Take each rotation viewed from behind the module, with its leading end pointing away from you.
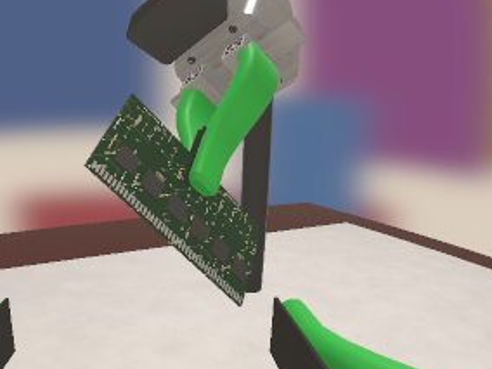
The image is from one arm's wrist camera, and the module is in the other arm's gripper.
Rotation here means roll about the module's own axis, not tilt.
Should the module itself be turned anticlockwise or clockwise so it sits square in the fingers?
clockwise
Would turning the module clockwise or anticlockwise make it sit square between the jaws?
clockwise
